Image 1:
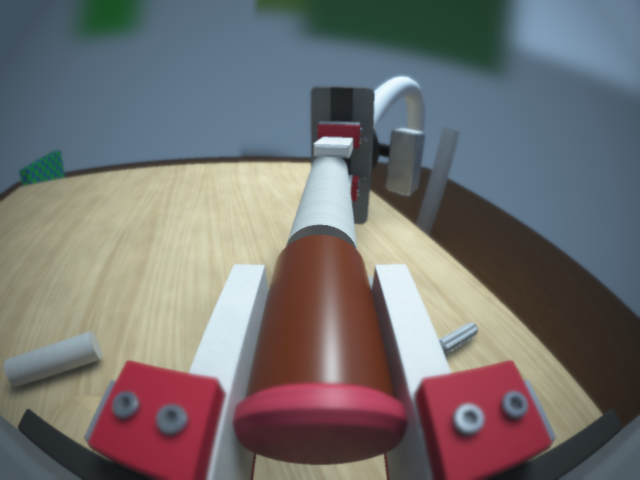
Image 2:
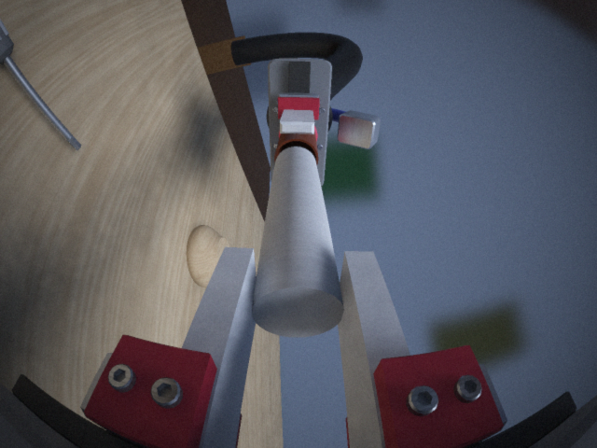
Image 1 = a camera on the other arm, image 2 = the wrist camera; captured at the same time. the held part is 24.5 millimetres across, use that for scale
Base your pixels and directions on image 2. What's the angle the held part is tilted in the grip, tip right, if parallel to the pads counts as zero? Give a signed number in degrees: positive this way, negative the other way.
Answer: -2
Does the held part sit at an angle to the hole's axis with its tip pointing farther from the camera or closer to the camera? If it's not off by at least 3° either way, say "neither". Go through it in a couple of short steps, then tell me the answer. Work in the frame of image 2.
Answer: If it were straight, the held part would be seen about 26° from end-on
It's seen about 22° from end-on
Its tail end leans 26 - 22 = 4° closer to the camera, so its tip points farther from the camera
Answer: Farther
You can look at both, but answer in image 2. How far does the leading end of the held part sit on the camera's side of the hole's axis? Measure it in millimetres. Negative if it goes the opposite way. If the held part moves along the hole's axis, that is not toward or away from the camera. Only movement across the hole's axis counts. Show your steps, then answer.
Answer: Image 2: tip at [295, 166], hole at [296, 159]
Image 1: tip at [320, 256], hole at [320, 275]
Let g be the gap along the axis, d the offset away from image 2's camera, and s the offset to the right in image 2
s ≈ 0.0 mm
In image 2 it looks 4.0 mm out along the axis: 0.41 g + 0.91 d = 4.0
In image 1 it looks 6.3 mm out along the axis: 0.6 g - 0.04 d + 0.8 s = 6.3
Solving: g = 10.5 mm, d = -0.3 mm
Answer: 0.3
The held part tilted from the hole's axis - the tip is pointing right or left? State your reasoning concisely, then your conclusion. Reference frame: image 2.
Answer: Tip at [295, 166]
50 mm back along its center line: [296, 212]
If it were straight, that would be at [291, 217]
The difference has a component of 4.1 px right
At about 2.38 px/mm, that's 4.1 / 2.38 = 1.7 mm
Its tail end leans asin(1.7 / 50) = 2° that way, so its tip points left
Answer: Left
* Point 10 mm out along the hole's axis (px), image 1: [320, 257]
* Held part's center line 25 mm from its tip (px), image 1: [324, 222]
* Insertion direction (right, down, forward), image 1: [0.00, 0.49, -0.87]
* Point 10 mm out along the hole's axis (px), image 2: [295, 166]
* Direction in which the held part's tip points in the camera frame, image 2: [-0.02, -0.58, 0.81]
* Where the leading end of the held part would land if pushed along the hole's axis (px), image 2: [296, 159]
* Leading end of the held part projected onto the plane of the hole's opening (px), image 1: [321, 275]
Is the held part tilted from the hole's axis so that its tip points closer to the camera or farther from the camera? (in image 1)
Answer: Farther
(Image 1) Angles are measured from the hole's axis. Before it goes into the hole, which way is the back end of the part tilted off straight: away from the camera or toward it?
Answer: The back end is tilted 2° toward the camera.
